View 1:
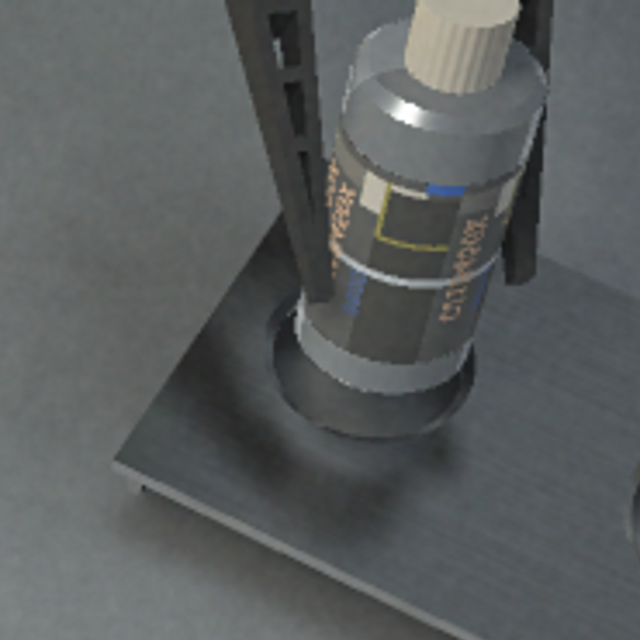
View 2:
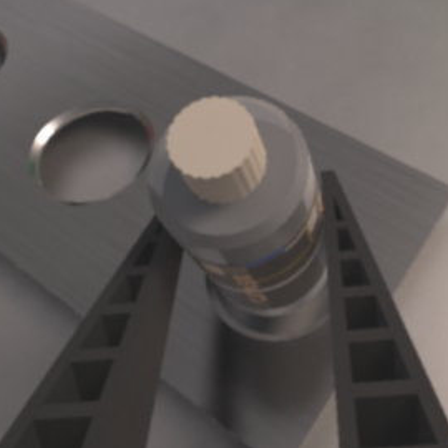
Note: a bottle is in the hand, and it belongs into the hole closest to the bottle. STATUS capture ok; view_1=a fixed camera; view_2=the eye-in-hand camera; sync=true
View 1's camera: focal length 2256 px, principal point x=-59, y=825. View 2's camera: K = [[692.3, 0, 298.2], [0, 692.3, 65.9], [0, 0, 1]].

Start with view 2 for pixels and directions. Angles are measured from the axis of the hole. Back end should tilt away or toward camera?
away
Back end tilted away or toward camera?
toward
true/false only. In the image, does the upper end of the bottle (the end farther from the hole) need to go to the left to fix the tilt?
false
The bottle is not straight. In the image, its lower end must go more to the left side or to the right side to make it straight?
left
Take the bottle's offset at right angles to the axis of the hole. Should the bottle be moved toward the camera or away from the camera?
toward the camera
